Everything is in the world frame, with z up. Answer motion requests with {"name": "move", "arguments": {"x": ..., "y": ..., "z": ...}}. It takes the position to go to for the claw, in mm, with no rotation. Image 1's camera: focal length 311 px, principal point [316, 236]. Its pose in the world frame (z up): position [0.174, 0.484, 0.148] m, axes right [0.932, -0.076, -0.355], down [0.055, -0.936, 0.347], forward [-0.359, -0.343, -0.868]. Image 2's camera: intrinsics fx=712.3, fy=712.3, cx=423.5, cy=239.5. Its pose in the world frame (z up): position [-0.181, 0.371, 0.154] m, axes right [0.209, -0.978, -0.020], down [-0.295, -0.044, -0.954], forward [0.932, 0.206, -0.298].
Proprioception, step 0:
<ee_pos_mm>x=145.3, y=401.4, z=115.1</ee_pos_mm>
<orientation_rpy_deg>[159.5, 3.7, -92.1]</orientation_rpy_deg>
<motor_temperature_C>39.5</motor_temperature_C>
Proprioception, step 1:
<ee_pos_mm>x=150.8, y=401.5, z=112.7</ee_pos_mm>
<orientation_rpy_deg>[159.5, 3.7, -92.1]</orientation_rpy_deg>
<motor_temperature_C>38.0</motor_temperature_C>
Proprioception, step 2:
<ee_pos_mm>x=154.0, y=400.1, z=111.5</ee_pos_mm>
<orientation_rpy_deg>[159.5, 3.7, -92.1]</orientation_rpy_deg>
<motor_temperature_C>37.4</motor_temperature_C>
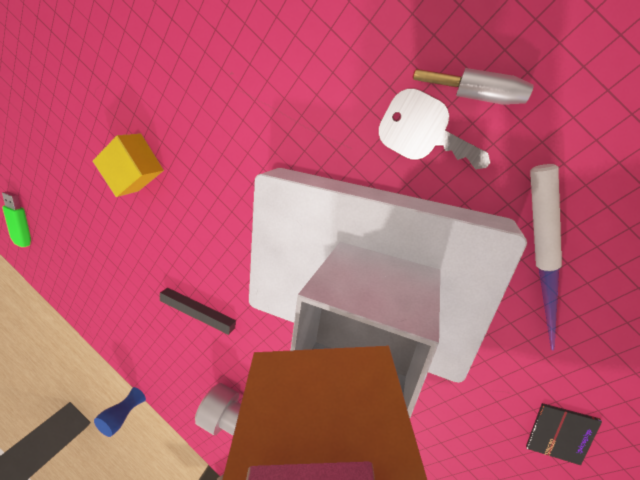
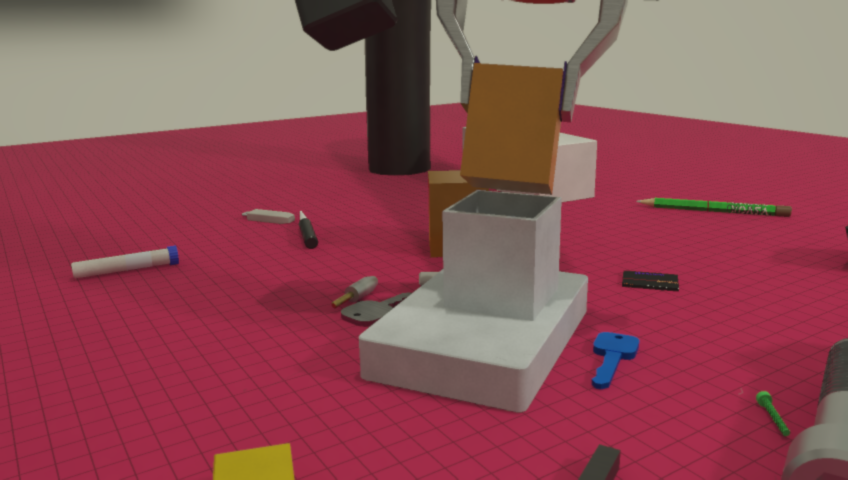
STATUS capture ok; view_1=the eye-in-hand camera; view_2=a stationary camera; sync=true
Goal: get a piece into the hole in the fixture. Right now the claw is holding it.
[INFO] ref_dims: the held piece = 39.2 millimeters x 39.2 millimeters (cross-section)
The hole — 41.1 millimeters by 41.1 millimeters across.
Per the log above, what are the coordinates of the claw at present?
x=154.0, y=400.1, z=111.5
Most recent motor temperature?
37.4 C
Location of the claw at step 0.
x=145.3, y=401.4, z=115.1
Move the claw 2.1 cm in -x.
{"name": "move", "arguments": {"x": 133.0, "y": 400.1, "z": 111.5}}
